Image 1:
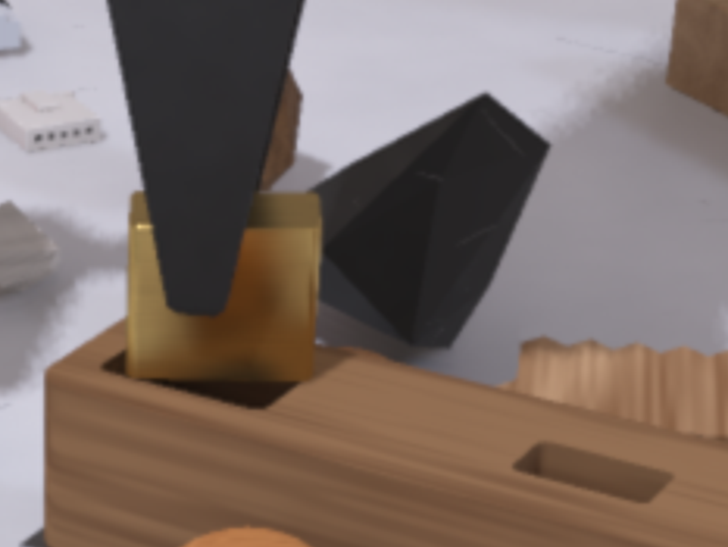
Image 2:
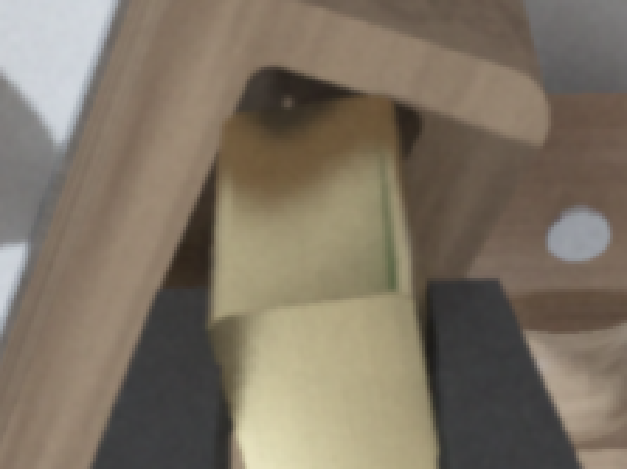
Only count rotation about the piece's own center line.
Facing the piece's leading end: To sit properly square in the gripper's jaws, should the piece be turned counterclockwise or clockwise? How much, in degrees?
7° counterclockwise
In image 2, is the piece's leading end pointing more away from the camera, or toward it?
away
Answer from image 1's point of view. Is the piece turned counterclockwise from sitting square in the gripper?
yes
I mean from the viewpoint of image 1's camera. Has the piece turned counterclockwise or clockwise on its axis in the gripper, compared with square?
counterclockwise
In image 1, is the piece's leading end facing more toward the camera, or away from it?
away
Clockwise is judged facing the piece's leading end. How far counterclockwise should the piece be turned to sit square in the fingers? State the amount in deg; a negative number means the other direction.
7
